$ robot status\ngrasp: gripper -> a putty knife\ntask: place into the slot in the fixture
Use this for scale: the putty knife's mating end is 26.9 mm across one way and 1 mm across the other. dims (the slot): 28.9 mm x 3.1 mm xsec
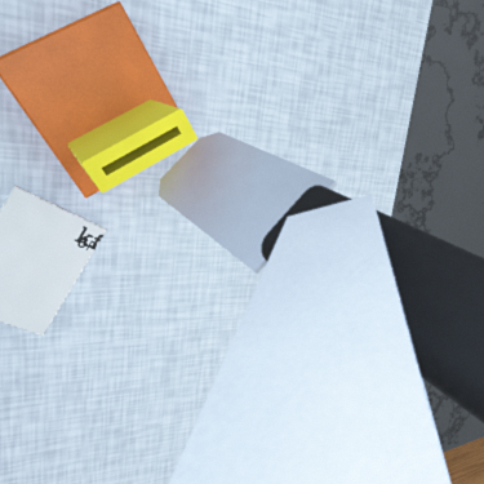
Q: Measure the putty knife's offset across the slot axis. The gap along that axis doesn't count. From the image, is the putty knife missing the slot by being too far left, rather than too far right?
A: No
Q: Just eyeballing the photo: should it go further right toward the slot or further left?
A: It should go further left.
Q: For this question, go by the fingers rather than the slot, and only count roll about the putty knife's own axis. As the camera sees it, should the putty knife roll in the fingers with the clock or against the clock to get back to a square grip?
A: with the clock
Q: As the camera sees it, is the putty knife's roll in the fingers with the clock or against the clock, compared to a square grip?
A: against the clock
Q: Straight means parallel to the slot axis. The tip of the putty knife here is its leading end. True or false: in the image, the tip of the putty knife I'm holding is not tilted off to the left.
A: False
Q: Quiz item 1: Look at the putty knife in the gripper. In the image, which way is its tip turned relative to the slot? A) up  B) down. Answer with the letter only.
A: A
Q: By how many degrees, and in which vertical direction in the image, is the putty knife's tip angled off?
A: 3° up
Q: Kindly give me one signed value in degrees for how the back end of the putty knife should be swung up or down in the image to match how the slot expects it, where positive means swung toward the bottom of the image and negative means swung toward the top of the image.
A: -3°
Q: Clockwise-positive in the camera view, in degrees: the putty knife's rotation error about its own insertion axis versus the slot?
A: -16°
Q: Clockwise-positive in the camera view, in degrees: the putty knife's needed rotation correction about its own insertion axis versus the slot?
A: 16°
